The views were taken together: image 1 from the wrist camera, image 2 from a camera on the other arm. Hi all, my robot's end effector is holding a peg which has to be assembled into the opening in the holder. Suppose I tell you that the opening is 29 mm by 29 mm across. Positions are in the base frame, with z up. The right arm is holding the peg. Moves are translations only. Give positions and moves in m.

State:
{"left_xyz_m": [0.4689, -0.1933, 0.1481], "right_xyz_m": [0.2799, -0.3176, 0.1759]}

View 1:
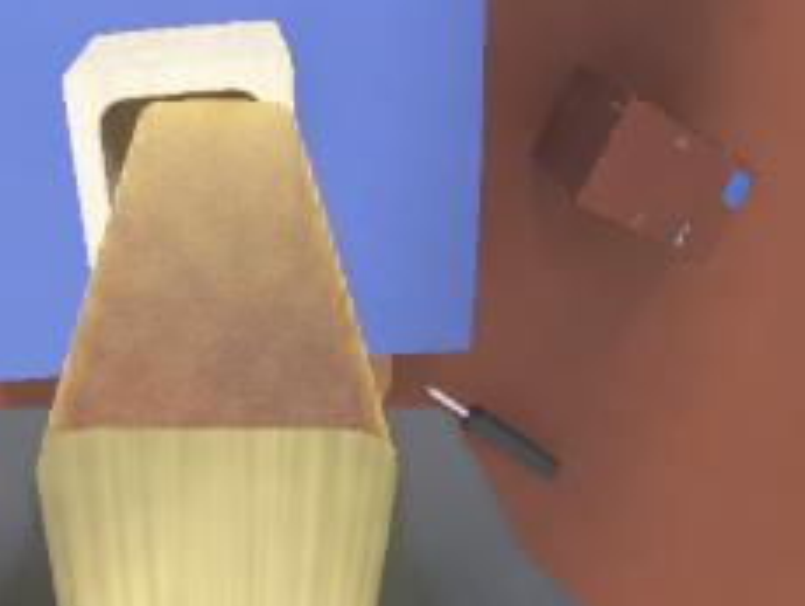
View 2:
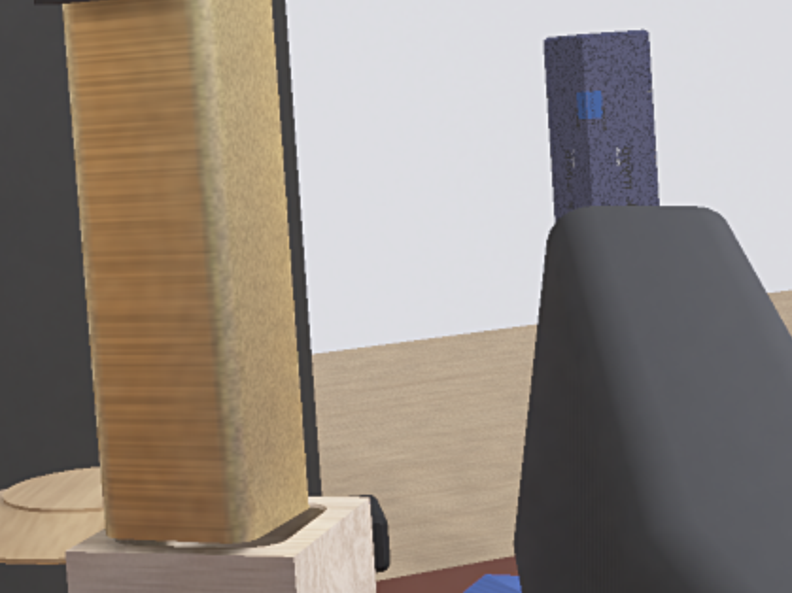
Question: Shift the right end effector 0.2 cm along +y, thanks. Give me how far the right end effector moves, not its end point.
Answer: [0.0000, 0.0020, 0.0000]
